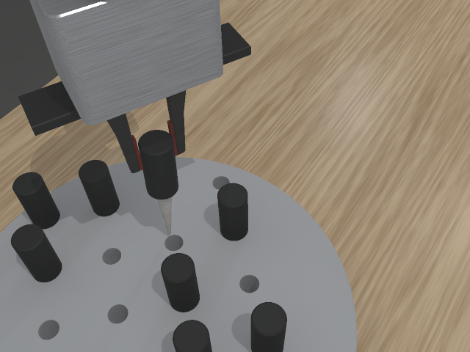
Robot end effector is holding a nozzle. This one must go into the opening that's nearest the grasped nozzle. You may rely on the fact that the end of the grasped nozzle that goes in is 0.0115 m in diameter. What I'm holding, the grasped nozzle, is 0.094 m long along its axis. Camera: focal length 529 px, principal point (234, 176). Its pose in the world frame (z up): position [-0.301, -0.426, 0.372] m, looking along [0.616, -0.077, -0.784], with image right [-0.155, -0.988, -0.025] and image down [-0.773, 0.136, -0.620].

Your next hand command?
Tilt the nozzle's top 2° left, pivoting on its tip. Shift the nozzle 1 mm right and 5 mm toward the camera. Then guide it straight in.
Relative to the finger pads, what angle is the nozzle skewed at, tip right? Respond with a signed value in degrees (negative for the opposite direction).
-2
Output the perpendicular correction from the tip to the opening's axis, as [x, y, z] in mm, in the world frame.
[-5.1, -2.0, 0.0]
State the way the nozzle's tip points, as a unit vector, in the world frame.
[-0.01, 0.04, -1.00]
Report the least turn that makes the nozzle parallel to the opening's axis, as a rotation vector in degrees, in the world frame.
[-2, 0, 0]
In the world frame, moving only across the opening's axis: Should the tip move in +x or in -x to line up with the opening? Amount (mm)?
-x, 5 mm
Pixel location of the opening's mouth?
(173, 242)
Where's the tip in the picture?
(169, 233)
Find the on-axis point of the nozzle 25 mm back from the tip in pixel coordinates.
(166, 212)
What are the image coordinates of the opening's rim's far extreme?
(172, 235)
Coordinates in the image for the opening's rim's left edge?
(164, 244)
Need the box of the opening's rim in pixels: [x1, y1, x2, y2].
[164, 234, 183, 250]
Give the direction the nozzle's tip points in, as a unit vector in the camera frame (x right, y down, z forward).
[-0.01, 0.63, 0.78]
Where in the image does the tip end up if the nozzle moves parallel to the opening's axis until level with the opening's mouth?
(170, 237)
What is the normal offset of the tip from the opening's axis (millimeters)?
6 mm
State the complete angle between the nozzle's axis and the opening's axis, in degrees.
2°
